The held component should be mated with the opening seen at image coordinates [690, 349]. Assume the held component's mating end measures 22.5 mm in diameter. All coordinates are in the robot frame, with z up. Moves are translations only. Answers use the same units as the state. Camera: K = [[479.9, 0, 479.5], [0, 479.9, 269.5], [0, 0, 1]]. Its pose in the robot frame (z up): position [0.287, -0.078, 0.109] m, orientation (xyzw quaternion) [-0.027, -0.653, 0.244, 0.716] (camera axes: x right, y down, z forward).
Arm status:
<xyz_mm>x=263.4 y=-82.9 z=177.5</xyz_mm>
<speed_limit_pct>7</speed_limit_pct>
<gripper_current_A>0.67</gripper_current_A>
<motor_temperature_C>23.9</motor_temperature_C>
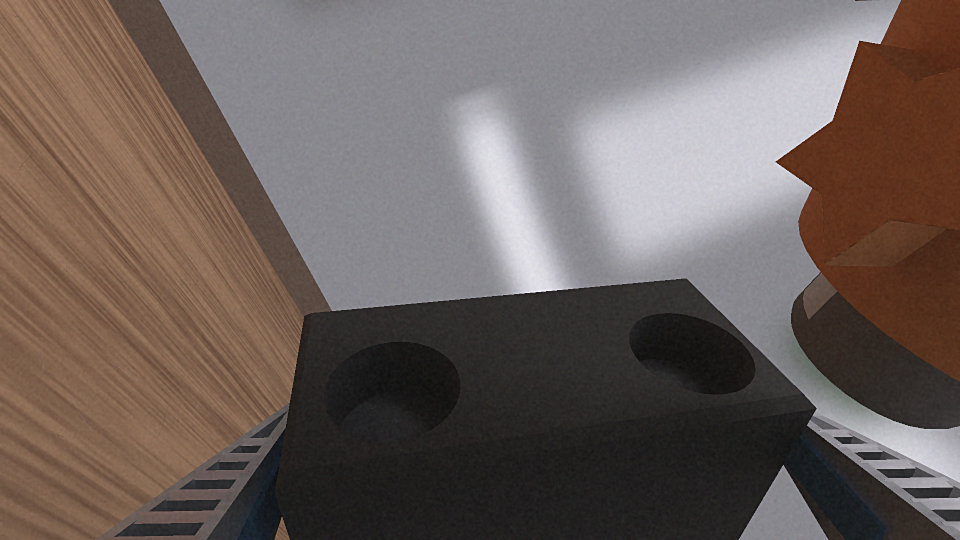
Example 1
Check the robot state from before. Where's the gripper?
x=263.4 y=-82.9 z=177.5
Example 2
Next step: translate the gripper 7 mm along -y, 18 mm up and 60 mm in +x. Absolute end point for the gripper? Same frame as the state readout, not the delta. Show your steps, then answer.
Now at x=263.4 y=-82.9 z=177.5
Move by x=60.0 y=-7.0 z=18.0
x: 263.4 + 60.0 = 323.4
y: -82.9 - 7.0 = -89.9
z: 177.5 + 18.0 = 195.5
=> x=323.4 y=-89.9 z=195.5
